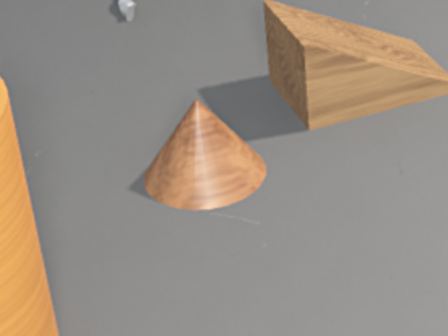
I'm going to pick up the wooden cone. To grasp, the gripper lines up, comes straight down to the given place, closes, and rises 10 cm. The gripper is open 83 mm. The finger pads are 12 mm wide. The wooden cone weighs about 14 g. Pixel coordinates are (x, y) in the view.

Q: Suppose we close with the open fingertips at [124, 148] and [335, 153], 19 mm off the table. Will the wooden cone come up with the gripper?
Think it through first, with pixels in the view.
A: Way in: clear.
The fingers overlap it by 8 mm from their tips.
They only catch its edge, so the first finger pushes it aside.
Answer: No
